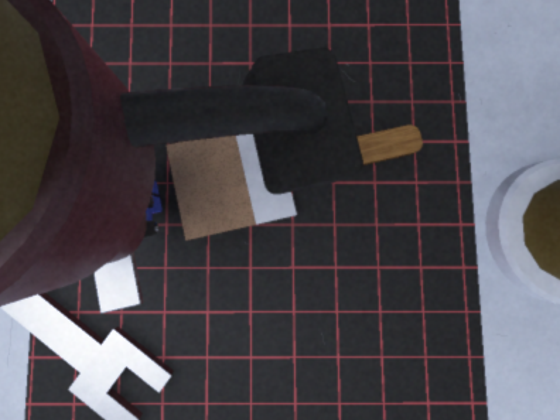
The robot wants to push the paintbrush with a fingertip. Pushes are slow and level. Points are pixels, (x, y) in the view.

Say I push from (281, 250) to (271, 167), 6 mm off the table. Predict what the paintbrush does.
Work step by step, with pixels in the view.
In the view, it goes mostly up.
The center of mass is at (270, 171).
The push's line passes through the center of mass.
Pushing up, through the center of mass, slides it with almost no turn.
Answer: It slides along with almost no turn.
